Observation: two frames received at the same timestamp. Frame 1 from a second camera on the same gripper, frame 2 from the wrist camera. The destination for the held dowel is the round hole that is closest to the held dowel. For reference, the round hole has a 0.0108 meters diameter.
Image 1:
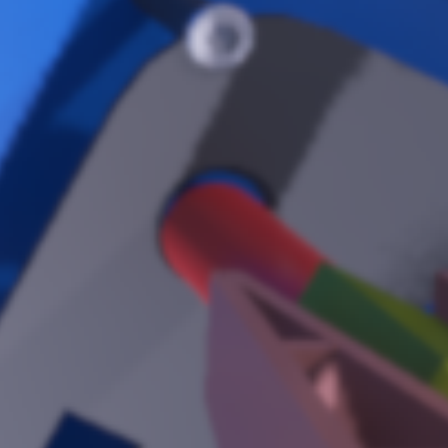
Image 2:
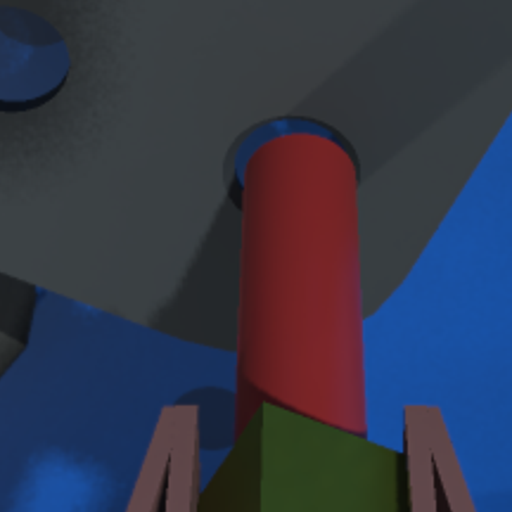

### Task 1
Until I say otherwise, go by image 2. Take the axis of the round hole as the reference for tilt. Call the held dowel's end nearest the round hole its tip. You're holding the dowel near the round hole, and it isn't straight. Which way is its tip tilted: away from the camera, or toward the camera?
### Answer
toward

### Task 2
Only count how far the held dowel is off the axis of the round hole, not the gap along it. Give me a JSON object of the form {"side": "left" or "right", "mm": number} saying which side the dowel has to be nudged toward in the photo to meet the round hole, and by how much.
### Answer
{"side": "left", "mm": 0.8}

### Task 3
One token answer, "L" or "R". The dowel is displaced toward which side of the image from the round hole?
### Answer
R
